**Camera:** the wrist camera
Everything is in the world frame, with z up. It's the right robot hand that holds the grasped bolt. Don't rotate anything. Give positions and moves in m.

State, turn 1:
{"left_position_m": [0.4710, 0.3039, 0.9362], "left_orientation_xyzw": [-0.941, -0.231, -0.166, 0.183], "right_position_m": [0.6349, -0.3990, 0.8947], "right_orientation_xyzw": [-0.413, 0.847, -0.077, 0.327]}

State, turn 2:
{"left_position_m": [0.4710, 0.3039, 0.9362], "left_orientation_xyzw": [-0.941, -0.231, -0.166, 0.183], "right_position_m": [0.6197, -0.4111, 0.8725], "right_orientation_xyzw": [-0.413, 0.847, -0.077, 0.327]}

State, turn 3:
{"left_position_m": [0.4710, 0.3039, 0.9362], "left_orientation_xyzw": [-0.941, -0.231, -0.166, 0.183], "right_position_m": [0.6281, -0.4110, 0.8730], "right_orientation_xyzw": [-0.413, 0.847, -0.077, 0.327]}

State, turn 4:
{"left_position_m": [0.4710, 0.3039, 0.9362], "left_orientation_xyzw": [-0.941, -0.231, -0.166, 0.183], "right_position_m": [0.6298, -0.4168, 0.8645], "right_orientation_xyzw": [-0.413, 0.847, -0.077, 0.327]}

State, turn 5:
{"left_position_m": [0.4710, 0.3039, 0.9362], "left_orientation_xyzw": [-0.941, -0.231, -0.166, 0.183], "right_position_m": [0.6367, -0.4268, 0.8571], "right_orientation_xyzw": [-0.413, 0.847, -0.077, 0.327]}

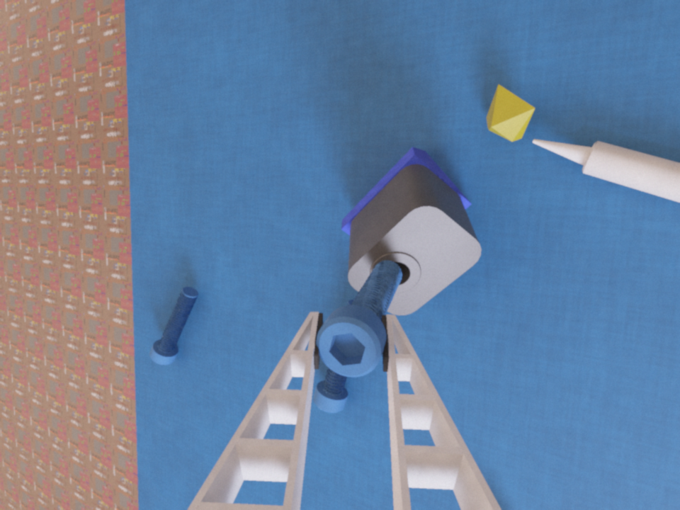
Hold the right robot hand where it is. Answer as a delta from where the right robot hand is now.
[0.0000, 0.0000, 0.0000]
